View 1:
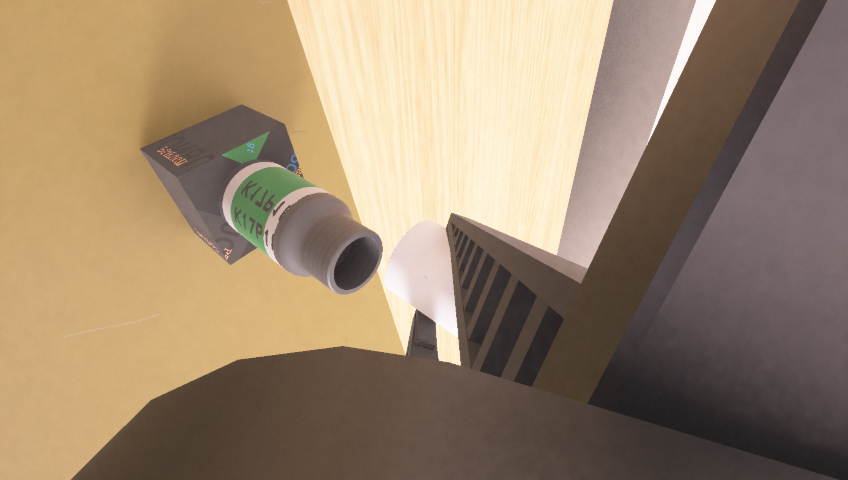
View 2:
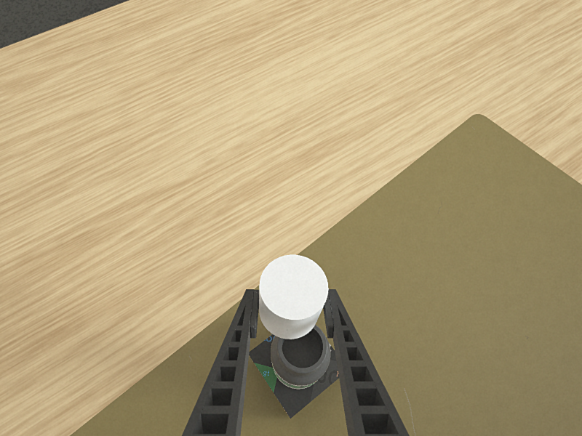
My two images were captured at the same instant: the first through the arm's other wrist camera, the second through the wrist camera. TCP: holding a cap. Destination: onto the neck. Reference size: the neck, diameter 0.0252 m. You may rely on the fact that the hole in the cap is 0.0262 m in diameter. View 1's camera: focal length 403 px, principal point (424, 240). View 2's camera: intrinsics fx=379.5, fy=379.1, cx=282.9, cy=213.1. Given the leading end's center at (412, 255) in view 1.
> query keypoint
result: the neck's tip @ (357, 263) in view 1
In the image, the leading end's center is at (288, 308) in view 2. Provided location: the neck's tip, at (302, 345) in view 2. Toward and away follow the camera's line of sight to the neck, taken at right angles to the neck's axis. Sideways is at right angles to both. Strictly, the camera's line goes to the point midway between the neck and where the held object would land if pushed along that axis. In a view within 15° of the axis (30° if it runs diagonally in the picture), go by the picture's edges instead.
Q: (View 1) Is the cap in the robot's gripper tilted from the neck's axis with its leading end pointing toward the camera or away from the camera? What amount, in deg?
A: toward, 7°
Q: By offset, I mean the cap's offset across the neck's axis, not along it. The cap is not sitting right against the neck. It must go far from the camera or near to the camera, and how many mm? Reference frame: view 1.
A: Near to the camera, by 12 mm.
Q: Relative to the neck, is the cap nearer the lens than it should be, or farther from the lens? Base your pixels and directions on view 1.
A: Farther
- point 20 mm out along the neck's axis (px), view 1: (398, 290)
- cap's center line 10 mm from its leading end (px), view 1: (433, 269)
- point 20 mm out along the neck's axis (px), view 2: (304, 339)
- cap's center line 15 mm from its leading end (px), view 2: (291, 298)
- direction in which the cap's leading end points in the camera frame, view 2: [-0.06, 0.55, 0.84]
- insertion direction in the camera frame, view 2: [0.00, 0.46, 0.89]
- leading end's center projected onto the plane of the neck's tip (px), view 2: (288, 313)
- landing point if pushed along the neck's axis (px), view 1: (393, 244)
